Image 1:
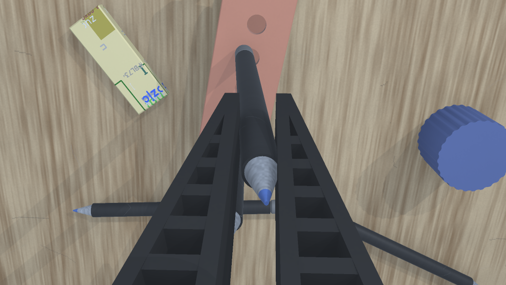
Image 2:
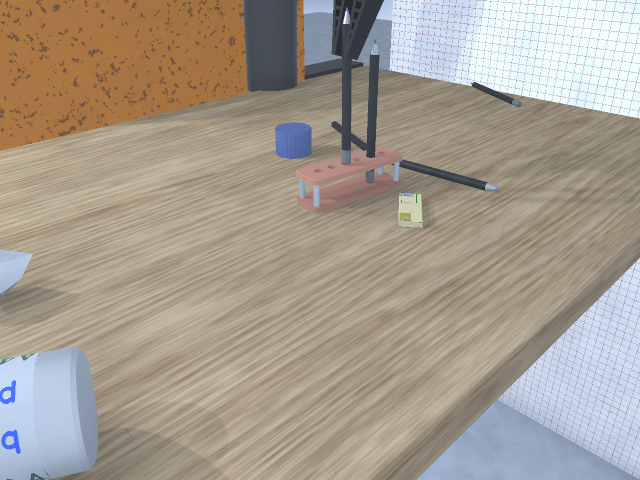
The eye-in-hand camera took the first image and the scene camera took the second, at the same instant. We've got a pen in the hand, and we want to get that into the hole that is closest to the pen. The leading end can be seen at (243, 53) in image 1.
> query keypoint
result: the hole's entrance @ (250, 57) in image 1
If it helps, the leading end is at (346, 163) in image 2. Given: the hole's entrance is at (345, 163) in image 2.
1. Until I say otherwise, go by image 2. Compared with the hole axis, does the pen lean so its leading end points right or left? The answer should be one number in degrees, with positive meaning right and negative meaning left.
0.8
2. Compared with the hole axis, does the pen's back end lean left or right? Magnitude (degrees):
left, 0.8°
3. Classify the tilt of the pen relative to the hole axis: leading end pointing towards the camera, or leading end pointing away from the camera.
towards
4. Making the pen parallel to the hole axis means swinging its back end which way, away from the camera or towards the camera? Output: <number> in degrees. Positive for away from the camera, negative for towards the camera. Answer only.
-3.3
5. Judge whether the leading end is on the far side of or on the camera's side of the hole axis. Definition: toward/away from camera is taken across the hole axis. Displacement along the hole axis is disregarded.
camera's side
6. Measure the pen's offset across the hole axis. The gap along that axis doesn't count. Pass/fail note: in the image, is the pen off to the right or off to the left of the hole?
Off to the right
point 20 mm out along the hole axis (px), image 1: (249, 66)
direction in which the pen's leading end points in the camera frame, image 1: [-0.05, -0.39, 0.92]
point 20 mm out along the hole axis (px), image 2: (345, 141)
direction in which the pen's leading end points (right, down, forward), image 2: [0.02, 0.91, 0.42]
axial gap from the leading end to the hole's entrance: 1 mm
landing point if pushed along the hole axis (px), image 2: (346, 164)
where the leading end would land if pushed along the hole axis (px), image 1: (243, 52)
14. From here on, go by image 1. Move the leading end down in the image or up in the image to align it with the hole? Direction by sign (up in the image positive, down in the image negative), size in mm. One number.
-2
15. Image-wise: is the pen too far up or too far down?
Too far up
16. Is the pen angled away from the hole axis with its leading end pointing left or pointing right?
left
